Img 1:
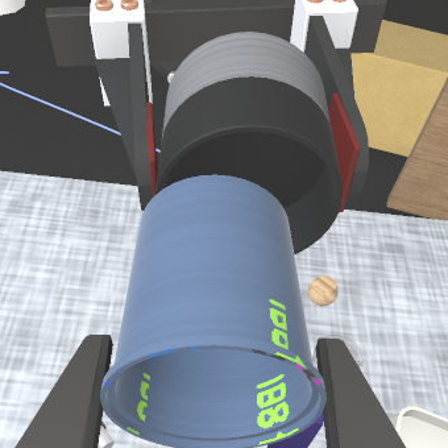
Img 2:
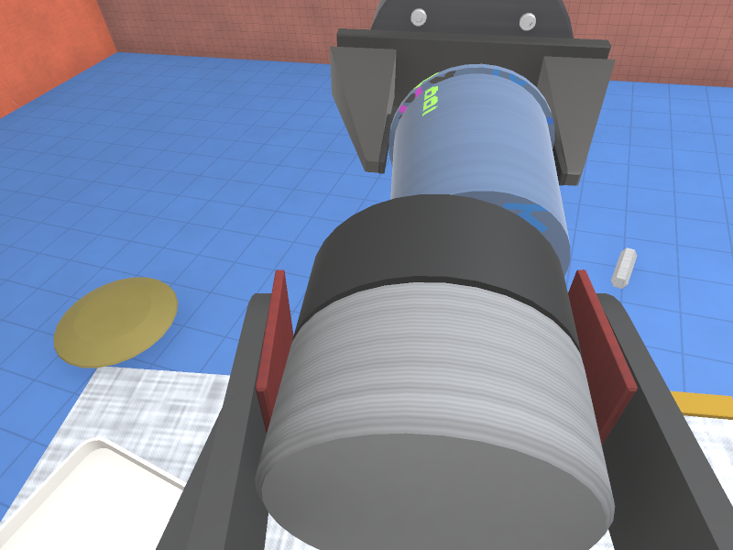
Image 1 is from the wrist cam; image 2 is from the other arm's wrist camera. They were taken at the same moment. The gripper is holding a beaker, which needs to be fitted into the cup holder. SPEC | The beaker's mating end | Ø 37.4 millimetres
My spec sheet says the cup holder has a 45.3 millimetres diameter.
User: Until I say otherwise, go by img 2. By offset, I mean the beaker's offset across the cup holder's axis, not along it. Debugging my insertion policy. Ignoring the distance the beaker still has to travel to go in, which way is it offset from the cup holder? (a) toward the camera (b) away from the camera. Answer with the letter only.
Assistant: b
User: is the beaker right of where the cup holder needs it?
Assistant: yes
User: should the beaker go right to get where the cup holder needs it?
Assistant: no
